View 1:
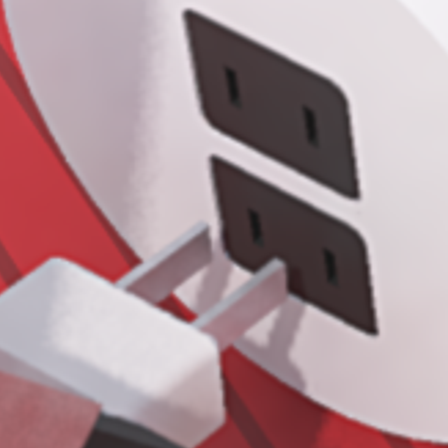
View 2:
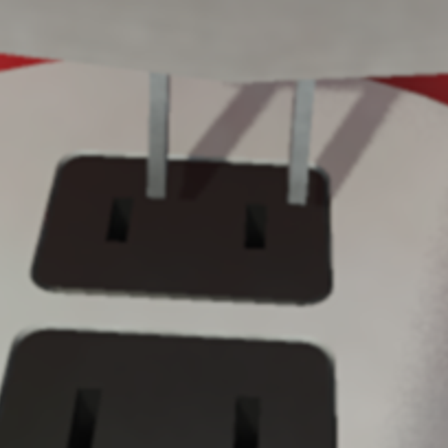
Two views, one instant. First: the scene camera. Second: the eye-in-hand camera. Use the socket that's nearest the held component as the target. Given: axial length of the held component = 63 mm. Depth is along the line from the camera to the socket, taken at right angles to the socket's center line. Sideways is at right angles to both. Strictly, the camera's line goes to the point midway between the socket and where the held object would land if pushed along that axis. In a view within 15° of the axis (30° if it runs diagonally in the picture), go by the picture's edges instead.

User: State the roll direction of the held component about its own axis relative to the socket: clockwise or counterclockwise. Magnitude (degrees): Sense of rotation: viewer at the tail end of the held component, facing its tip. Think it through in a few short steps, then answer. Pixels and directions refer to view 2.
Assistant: Across its tip, its midline runs from (150, 176) to (304, 183)
Matched to the socket, that would run from (150, 175) to (304, 184)
So it's rolled about 1° counterclockwise
Answer: 1 degree counterclockwise
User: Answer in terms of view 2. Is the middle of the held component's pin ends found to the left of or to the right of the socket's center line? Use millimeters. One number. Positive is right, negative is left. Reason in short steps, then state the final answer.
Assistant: Tip at (227, 180), socket at (187, 222)
Gap along the axis ≈ 5.2 mm
Pushed straight in, it lands at (225, 226)
Its miss has a component of 37.6 px right
Scale that way ≈ 10.71 px/mm
Offset = 37.6 / 10.71 = 3.5 mm
Answer: 3.5
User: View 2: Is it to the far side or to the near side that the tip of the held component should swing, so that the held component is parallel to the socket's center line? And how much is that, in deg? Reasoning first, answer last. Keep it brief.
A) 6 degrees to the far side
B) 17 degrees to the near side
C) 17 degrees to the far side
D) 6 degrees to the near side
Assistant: If it were straight, the held component would be seen about 55° from end-on
It's seen about 49° from end-on
Its tail end leans 55 - 49 = 6° to the near side, so its tip points to the far side
Answer: D
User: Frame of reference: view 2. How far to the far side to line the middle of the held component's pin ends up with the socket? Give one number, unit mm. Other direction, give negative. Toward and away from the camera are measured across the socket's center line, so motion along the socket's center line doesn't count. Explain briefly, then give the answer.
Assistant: View 2: tip at (227, 180), socket at (187, 222)
View 1: tip at (245, 258), socket at (293, 247)
Let g be the gap along the axis, d the offset away from view 2's camera, and s the offset to the right in view 2
s ≈ 3.5 mm
In view 2 it looks 3.9 mm out along the axis: 0.8 g + 0.6 d - 0.01 s = 3.9
In view 1 it looks -3.0 mm across the axis (down is positive): 0.61 d - 0.79 s = -3.0
Solving: g = 5.2 mm, d = -0.4 mm
Answer: 0.4
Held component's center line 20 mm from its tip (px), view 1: (138, 339)
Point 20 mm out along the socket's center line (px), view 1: (190, 339)
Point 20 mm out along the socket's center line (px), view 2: (193, 35)
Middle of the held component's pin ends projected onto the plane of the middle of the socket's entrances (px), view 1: (272, 235)
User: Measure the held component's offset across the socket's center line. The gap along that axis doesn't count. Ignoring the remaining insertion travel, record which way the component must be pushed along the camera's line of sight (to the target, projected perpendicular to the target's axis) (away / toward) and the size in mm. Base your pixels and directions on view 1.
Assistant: Toward, 1.8 mm
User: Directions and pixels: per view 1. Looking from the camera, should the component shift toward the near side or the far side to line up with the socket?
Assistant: Near side
